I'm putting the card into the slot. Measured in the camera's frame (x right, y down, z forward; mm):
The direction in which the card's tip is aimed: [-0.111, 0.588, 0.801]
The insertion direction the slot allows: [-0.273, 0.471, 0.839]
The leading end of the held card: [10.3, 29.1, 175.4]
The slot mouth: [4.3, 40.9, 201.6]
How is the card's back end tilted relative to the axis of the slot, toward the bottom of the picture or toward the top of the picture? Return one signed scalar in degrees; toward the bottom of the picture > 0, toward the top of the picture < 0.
-7
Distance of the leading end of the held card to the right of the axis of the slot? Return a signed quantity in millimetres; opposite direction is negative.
-2.1
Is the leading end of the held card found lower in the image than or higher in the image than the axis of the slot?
Lower
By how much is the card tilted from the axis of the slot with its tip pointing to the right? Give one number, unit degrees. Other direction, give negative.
9
